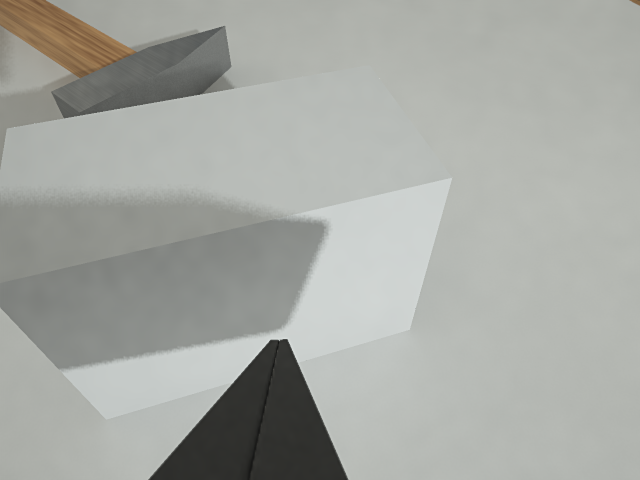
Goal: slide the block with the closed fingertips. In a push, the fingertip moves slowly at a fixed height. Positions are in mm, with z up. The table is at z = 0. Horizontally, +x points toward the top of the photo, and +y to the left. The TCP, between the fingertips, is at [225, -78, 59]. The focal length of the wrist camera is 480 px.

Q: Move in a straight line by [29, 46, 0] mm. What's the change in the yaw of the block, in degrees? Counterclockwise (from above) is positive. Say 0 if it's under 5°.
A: -17
